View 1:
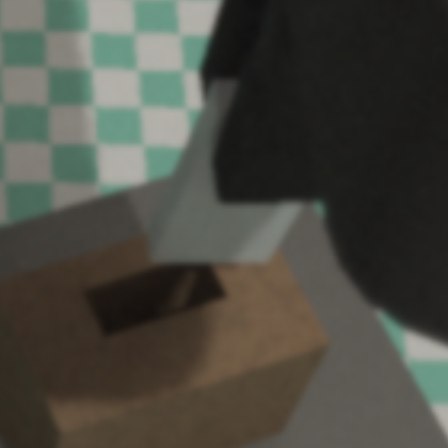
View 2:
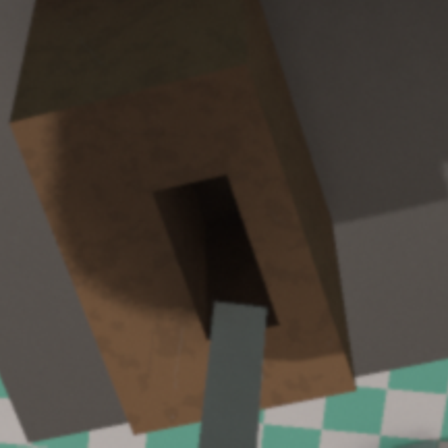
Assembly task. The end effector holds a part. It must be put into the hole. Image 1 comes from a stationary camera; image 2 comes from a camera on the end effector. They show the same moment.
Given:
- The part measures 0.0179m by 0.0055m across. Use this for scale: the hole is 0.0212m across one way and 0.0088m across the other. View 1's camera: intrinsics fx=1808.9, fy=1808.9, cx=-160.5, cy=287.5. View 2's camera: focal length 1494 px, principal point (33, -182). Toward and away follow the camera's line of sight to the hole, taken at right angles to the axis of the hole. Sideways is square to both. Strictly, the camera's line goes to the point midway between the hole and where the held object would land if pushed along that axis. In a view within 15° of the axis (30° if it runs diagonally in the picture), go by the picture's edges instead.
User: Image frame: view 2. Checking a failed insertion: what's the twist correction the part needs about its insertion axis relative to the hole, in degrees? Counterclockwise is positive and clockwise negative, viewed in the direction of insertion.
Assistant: 18.9°
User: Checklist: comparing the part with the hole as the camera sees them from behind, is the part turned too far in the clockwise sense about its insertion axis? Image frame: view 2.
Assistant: Yes
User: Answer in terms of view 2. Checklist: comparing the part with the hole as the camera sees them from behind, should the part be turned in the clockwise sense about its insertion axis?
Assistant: No
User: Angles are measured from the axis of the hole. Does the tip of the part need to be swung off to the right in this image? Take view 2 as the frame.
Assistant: No.
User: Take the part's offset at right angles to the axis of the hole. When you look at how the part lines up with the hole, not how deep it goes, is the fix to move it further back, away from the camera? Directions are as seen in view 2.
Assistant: No
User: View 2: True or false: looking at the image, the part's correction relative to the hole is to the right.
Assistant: False
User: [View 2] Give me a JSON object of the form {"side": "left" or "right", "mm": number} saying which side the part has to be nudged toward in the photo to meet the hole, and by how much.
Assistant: {"side": "left", "mm": 1.9}
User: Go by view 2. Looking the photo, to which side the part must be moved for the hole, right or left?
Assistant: Left
